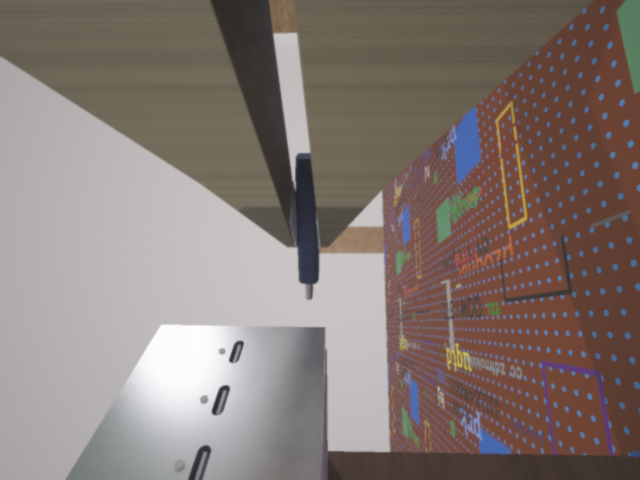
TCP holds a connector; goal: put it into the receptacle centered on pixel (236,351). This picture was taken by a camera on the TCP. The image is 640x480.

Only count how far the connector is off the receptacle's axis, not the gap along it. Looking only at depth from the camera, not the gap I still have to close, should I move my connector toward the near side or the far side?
Toward the near side.
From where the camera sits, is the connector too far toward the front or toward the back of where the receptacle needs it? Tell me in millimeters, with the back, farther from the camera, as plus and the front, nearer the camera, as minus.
+22.6 mm
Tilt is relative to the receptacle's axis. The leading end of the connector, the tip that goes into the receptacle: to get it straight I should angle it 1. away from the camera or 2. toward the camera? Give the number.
1
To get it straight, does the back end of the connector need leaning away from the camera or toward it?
Toward the camera
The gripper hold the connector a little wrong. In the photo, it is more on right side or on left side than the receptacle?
Right side
